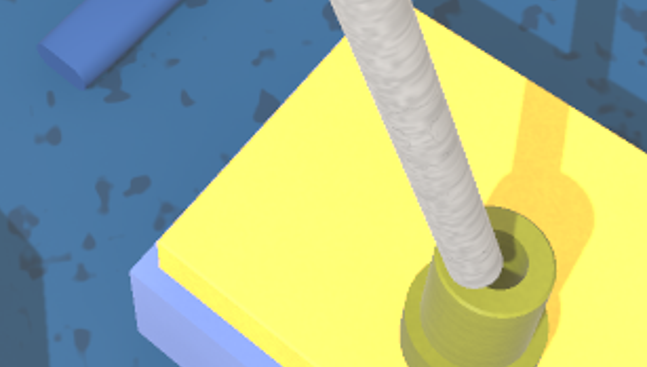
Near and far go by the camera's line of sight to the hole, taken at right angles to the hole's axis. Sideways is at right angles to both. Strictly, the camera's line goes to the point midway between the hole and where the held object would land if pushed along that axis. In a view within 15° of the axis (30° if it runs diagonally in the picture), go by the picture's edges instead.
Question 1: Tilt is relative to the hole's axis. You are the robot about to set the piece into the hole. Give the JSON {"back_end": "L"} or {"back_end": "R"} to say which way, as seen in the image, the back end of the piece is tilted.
{"back_end": "L"}

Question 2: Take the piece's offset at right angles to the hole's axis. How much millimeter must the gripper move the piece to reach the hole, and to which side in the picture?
2.2 mm to the right

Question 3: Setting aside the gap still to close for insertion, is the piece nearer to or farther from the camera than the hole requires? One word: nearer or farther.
nearer

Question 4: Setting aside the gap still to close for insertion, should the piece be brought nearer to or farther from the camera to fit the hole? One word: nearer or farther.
farther
